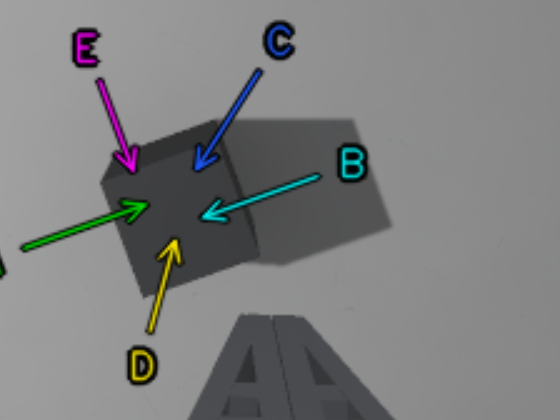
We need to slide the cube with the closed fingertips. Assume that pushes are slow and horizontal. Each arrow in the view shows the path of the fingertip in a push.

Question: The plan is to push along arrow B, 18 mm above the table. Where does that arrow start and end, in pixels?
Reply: From (317, 176) to (203, 216)

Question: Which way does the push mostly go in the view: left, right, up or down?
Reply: left

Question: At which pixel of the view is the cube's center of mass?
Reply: (181, 202)

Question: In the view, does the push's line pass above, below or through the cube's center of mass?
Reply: Below it

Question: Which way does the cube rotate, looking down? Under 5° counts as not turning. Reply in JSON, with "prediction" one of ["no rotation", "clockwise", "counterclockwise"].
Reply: {"prediction": "clockwise"}
